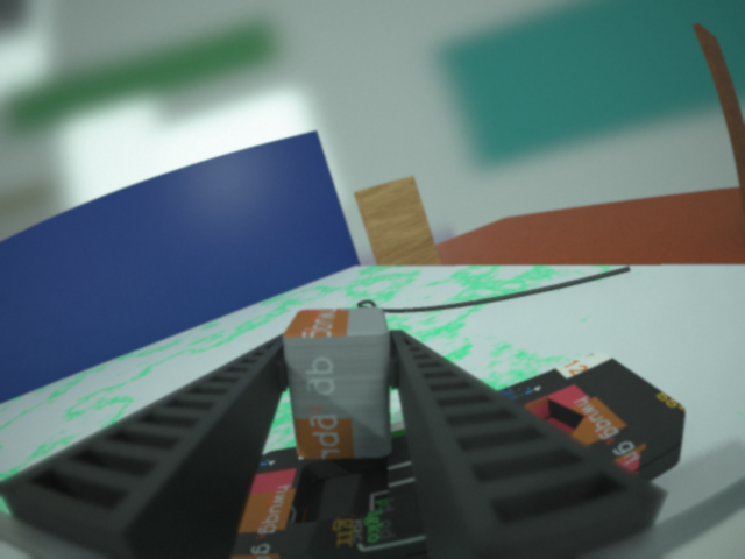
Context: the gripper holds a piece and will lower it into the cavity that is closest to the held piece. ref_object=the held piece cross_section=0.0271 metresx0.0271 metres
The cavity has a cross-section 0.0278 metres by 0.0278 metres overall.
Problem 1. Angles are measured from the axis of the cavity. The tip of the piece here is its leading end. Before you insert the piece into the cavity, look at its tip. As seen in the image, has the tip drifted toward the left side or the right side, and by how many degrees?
The left side, 15 degrees
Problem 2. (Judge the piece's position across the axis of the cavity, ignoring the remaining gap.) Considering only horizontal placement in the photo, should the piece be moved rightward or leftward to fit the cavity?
It should be moved leftward.
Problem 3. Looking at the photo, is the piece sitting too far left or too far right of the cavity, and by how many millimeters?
Too far right, 7.4 mm
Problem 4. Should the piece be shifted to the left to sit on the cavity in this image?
Yes
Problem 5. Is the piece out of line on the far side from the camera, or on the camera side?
On the far side from the camera, 15.1 mm.
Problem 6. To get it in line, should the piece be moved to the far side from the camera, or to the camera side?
To the camera side, 15.1 mm.
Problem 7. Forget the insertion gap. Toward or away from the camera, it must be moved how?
Toward the camera
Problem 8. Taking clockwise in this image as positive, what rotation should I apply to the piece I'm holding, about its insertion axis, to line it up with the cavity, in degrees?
+3°
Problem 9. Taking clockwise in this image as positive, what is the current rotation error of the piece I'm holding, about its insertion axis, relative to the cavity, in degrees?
-3°
